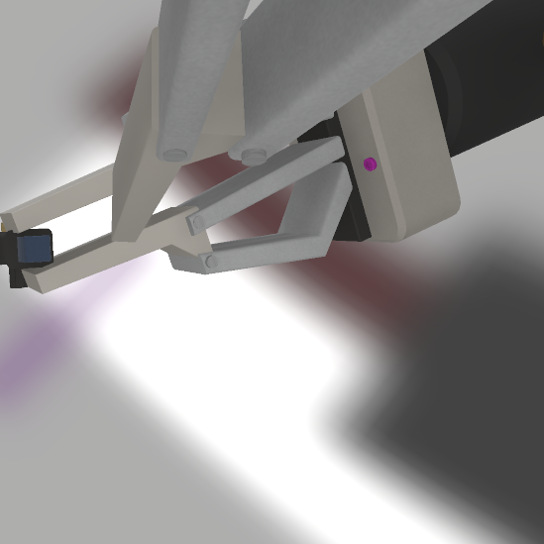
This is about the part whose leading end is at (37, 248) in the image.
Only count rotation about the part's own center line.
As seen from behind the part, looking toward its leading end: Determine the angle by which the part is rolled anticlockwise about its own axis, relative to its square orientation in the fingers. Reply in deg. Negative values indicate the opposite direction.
19
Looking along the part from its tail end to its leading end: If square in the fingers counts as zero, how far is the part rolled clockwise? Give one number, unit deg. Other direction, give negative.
-19
